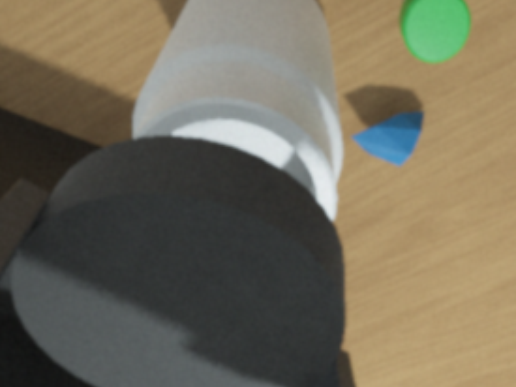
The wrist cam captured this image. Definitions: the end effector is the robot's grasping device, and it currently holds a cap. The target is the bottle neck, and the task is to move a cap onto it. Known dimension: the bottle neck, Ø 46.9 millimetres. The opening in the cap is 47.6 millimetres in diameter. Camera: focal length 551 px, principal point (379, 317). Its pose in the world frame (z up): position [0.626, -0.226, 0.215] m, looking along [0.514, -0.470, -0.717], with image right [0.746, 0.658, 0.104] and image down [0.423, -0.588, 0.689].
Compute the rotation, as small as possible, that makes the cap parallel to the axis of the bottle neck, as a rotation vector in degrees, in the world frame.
[-4, 0, 0]
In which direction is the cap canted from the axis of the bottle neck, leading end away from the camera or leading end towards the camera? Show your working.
If it were straight, the cap would be seen about 39° from end-on
It's seen about 43° from end-on
Its tail end leans 43 - 39 = 4° away from the camera, so its leading end points towards the camera
=> Towards
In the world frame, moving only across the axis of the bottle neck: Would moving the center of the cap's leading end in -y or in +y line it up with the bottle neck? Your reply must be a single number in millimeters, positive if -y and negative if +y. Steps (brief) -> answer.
Move right ≈ 3.5 mm, along [0.93, 0.38, 0.00]
Move away from the camera ≈ 4.2 mm, along [0.38, -0.93, 0.00]
y: 3.5 × 0.38 + 4.2 × -0.93 = -2.6 mm
=> 2.6
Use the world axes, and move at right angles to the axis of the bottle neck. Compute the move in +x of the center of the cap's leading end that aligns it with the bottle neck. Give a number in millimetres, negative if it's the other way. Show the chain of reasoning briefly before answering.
Move right ≈ 3.5 mm, along [0.93, 0.38, 0.00]
Move away from the camera ≈ 4.2 mm, along [0.38, -0.93, 0.00]
x: 3.5 × 0.93 + 4.2 × 0.38 = 4.9 mm
=> 4.9
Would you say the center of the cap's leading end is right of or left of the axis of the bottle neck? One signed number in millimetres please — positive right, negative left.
-3.5
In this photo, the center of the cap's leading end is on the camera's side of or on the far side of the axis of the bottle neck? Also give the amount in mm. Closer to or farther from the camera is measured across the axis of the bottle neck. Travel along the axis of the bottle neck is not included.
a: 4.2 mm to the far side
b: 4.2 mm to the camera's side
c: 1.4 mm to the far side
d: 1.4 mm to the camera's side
b
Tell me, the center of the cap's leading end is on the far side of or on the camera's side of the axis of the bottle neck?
Camera's side
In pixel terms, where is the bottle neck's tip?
(233, 202)
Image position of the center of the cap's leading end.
(203, 264)
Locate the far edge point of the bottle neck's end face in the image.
(219, 276)
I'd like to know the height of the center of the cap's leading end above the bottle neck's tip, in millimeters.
28.9 mm
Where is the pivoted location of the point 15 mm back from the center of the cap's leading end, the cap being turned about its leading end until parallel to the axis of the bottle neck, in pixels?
(192, 321)
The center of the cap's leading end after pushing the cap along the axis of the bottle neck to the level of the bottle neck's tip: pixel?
(220, 182)
